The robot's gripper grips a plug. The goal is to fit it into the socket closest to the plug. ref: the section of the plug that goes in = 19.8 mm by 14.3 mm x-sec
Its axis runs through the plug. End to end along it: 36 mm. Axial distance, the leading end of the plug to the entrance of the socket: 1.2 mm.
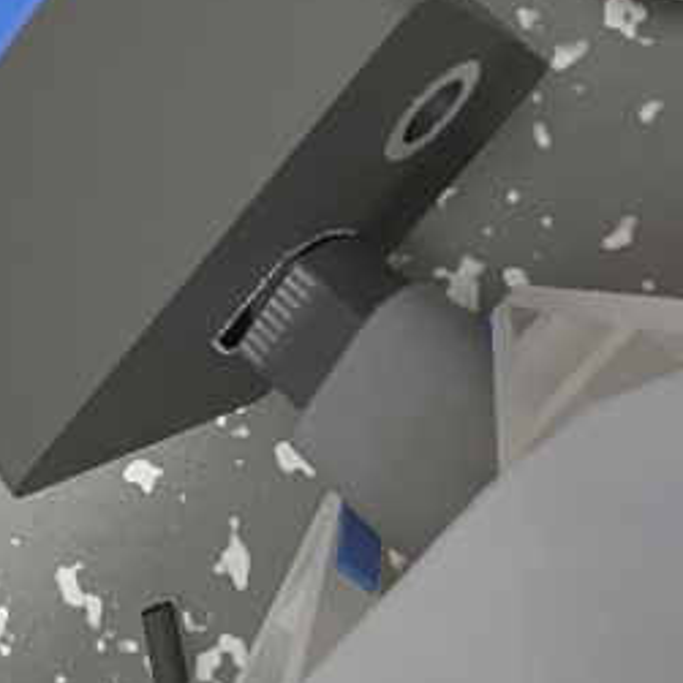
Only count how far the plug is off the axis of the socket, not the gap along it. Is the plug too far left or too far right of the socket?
right

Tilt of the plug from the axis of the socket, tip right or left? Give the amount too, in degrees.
4° left

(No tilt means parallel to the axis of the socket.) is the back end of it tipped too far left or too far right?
right

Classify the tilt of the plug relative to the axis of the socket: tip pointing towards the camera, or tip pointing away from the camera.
Away

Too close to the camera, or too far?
Too far.
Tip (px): [293, 299]
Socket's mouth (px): [280, 292]
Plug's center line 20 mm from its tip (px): [406, 402]
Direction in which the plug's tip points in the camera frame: [-0.74, -0.56, 0.36]
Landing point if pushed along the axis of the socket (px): [287, 292]
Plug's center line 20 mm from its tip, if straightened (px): [399, 413]
